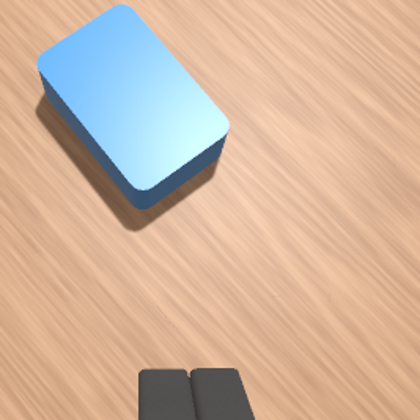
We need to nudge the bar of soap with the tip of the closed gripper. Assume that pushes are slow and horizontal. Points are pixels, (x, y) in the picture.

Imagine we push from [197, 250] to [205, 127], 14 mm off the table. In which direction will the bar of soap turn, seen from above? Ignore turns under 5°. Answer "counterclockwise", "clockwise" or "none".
counterclockwise

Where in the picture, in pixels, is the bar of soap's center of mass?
[132, 107]
